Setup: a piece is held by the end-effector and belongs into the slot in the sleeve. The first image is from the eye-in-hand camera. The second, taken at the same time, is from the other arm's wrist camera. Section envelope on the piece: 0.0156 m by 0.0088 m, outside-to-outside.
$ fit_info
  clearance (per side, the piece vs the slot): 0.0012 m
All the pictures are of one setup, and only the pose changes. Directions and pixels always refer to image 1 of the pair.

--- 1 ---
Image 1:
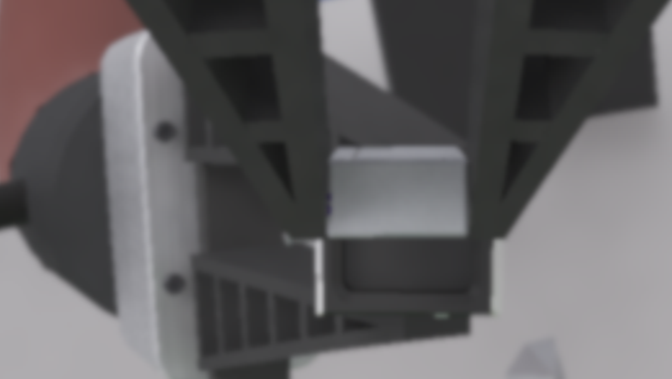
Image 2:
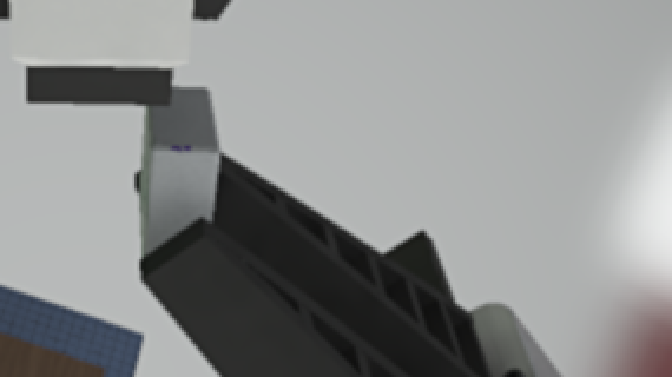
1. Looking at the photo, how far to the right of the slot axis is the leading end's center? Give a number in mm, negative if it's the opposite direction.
-0.5
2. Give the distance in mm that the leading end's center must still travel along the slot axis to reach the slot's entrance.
6.9 mm

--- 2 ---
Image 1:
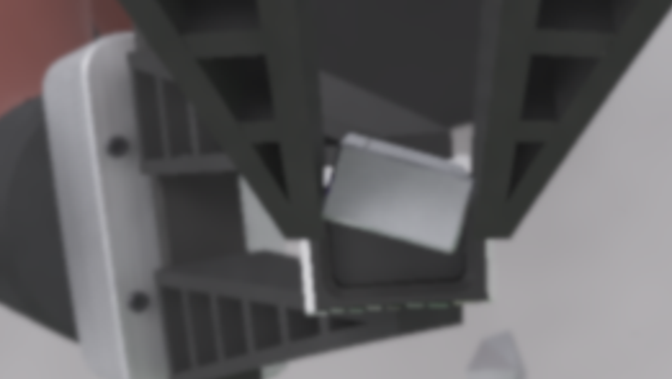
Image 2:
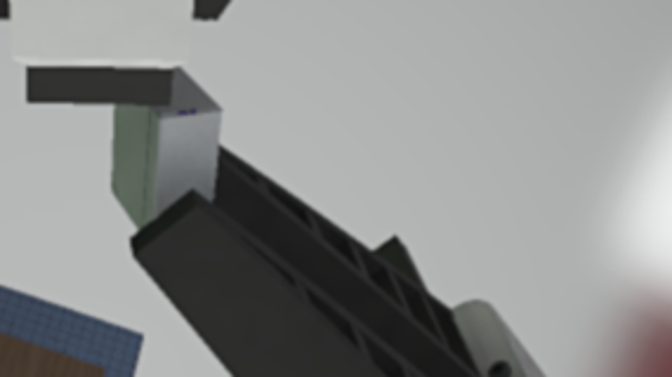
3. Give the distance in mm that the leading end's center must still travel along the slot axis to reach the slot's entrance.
3.0 mm

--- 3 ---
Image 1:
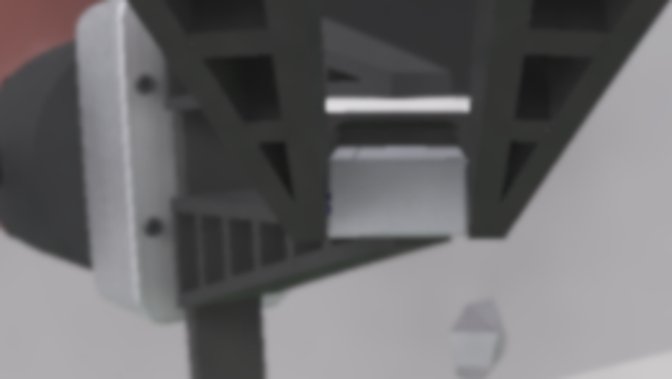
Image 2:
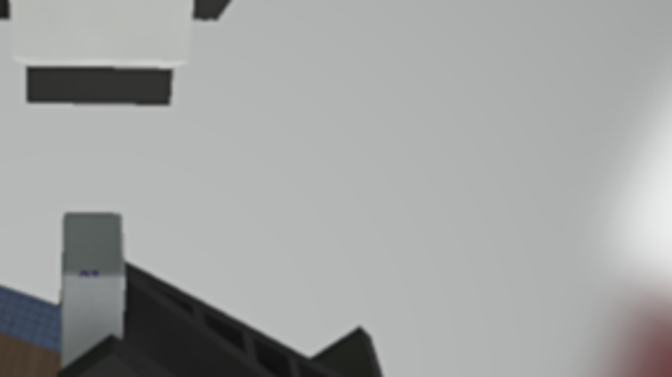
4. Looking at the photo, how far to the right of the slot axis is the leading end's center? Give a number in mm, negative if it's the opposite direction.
0.0
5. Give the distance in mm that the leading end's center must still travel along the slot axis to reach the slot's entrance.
28.0 mm
